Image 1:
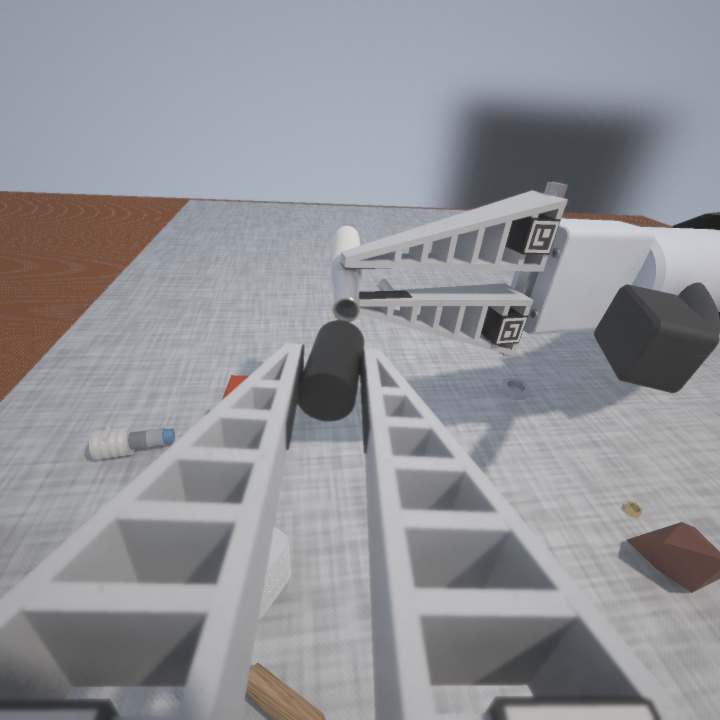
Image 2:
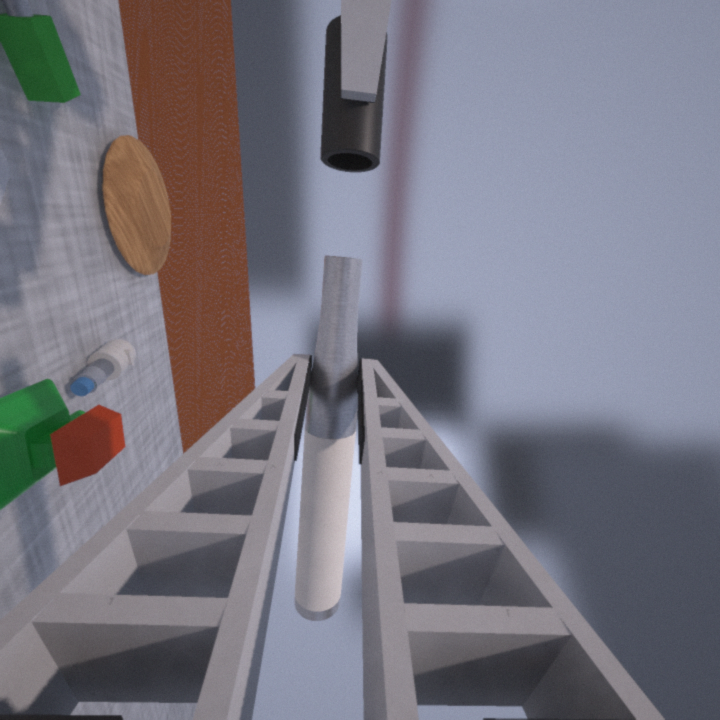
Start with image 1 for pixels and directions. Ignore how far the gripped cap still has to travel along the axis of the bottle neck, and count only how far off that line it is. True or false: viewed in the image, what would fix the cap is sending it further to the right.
True
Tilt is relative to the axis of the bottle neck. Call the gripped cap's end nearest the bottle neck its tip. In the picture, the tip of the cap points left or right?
right
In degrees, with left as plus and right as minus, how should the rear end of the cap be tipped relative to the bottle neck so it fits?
-6°
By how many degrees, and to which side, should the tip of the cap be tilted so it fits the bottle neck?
6° to the left
